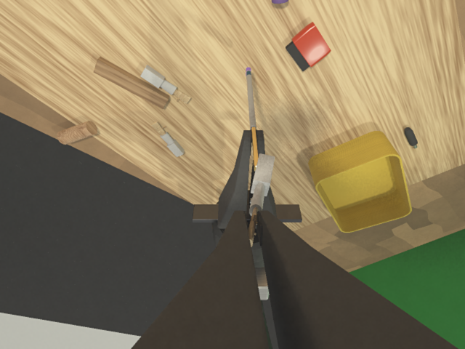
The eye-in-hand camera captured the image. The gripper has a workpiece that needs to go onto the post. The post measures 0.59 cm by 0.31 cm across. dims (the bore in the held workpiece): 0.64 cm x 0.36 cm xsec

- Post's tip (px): [256, 169]
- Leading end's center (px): [265, 161]
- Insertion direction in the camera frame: [-0.01, -0.76, 0.65]
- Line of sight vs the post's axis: 49°
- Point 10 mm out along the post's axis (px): [257, 180]
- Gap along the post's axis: 1.4 mm
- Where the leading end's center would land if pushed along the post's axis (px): [265, 160]
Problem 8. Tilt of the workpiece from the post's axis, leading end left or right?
Right
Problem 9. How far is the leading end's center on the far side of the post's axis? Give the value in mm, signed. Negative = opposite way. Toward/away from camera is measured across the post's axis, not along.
-8.4
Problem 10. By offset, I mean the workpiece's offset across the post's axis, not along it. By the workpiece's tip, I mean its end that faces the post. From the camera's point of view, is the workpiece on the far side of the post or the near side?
The near side
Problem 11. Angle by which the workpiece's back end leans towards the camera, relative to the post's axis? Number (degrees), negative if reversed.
+4
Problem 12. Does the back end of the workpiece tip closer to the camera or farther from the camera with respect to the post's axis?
Closer
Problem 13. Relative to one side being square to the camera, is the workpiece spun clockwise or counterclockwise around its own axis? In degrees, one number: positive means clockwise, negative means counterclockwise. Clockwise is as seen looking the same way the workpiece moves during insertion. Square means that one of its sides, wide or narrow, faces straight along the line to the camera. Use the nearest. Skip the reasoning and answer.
+1
